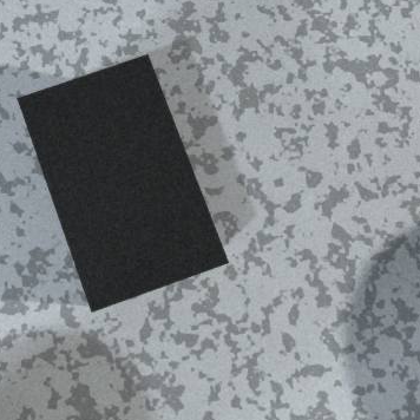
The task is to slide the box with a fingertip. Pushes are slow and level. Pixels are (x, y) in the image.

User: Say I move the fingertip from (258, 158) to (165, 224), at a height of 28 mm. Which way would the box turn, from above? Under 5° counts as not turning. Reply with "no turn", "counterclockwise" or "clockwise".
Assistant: clockwise
